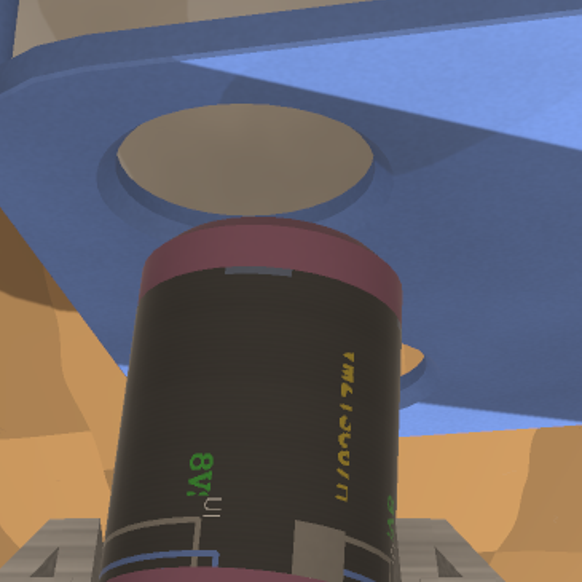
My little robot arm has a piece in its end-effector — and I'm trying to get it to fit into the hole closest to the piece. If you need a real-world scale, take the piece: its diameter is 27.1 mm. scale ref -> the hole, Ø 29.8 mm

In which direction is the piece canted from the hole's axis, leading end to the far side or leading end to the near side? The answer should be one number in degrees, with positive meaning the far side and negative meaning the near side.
0

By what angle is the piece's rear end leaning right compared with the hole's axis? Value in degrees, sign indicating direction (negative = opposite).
-4

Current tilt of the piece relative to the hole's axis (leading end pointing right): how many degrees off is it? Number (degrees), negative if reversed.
4

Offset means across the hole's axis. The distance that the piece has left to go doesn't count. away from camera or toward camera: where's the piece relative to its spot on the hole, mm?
toward camera, 6.7 mm

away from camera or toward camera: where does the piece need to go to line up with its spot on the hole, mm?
away from camera, 6.7 mm

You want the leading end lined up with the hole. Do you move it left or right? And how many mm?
3.1 mm left
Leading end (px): (273, 269)
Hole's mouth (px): (245, 185)
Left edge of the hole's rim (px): (114, 185)
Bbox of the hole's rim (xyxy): [114, 114, 375, 246]
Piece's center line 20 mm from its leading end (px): (257, 454)
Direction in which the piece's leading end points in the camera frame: [0.08, -0.85, 0.52]
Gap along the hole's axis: 14.1 mm
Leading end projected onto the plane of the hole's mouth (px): (273, 155)
